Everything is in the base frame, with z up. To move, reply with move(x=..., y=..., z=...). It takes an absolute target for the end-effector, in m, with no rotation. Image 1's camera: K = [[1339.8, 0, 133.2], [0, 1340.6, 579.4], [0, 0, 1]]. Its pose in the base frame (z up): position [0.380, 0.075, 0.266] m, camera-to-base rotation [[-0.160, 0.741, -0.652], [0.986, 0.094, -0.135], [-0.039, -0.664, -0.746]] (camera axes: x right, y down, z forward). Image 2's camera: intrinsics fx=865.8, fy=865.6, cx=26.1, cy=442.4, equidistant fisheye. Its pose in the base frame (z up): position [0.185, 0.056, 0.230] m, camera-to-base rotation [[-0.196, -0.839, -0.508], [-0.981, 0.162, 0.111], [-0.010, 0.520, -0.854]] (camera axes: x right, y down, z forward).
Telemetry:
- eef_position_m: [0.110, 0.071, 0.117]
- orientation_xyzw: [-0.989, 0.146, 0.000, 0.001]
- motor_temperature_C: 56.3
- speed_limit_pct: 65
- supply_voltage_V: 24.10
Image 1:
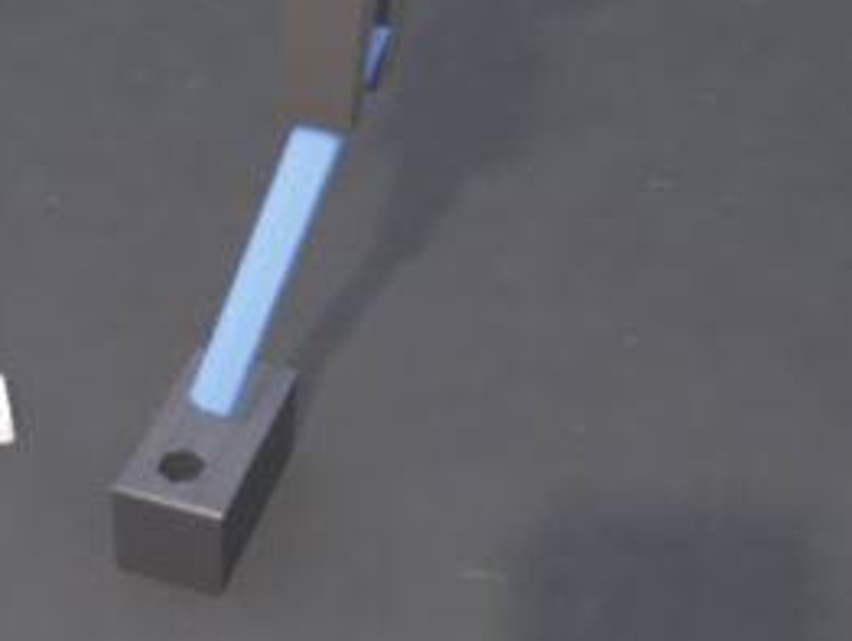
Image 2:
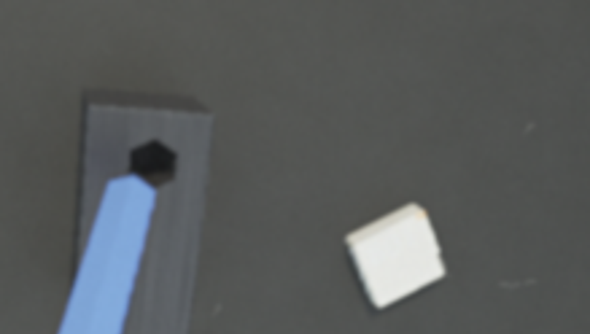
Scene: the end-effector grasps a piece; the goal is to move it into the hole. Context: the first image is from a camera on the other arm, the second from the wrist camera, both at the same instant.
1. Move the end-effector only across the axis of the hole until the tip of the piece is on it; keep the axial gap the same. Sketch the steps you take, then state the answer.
Now at [0.110, 0.071, 0.117]
Move by [0.001, -0.008, 0.000]
x: 0.110 + 0.001 = 0.111
y: 0.071 - 0.008 = 0.063
z: 0.117 + 0.000 = 0.117
So: move(x=0.111, y=0.063, z=0.117)
